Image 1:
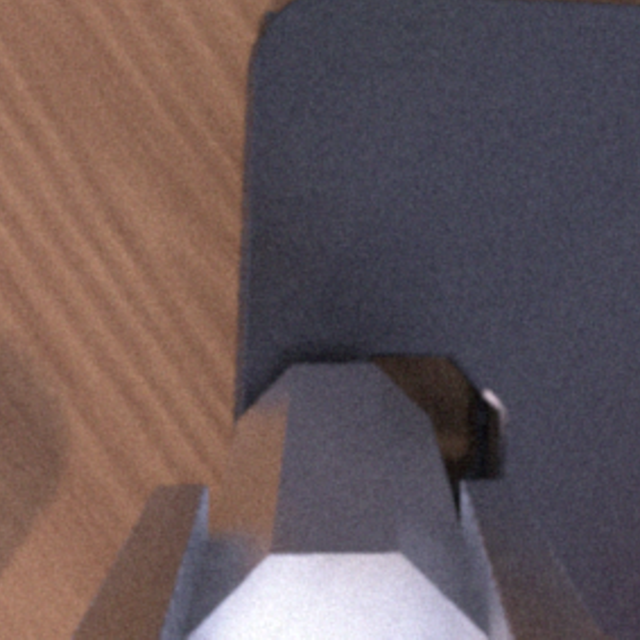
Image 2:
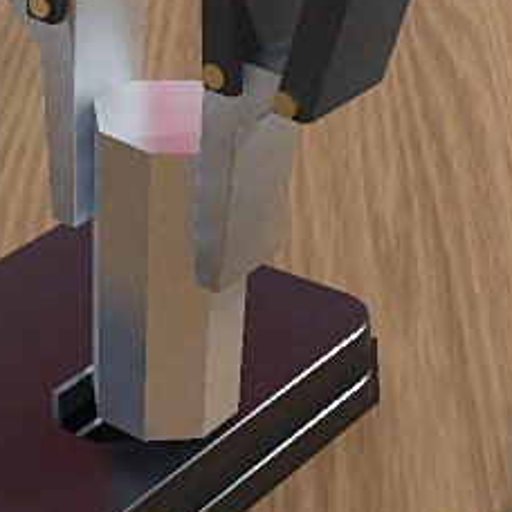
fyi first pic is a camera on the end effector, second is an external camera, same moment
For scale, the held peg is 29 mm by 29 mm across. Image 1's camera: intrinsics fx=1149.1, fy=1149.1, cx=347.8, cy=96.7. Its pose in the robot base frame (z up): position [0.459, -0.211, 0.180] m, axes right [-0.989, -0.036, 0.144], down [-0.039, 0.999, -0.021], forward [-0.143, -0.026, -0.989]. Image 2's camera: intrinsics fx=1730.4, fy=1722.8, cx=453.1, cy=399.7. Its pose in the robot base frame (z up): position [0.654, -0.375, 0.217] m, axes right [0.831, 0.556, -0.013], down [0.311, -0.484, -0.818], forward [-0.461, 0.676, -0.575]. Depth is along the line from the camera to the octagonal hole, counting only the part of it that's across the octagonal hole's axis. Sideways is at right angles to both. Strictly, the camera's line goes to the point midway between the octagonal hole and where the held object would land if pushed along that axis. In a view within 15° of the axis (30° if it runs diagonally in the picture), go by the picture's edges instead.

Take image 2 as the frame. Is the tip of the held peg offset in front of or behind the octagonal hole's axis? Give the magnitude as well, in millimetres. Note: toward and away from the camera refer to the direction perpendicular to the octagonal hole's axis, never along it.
10 mm in front
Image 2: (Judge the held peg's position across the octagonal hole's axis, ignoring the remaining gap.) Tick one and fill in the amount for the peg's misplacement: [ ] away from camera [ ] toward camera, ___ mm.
Toward camera, 10 mm
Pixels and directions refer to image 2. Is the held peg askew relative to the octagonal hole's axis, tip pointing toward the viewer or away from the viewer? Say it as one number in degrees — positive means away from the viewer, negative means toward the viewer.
3
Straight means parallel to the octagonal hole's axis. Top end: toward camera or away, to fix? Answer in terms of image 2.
away
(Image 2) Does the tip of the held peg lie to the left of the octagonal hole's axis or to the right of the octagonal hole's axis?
Right
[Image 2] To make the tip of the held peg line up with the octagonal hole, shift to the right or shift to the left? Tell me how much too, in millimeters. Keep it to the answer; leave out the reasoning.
8 mm left
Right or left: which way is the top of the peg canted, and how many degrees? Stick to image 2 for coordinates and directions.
Right, 7 degrees
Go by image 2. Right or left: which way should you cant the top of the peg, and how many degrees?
Left, 7 degrees
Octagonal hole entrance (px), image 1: (410, 452)
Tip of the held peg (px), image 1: (334, 459)
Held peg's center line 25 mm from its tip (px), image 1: (334, 526)
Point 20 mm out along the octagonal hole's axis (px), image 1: (438, 492)
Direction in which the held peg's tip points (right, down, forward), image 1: [-0.02, -0.03, 1.00]
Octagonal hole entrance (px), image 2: (125, 398)
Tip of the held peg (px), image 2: (165, 397)
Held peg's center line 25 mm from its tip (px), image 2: (168, 299)
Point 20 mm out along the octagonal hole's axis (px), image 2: (114, 321)
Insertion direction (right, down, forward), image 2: [0.01, 0.82, 0.58]
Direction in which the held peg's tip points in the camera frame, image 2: [-0.12, 0.80, 0.59]
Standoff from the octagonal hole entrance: 6 mm
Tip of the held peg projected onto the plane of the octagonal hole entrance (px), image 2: (168, 419)
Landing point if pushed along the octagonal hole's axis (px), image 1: (329, 448)
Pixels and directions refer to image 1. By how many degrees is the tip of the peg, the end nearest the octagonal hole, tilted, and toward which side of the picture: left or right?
8° to the right
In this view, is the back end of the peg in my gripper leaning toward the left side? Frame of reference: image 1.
Yes
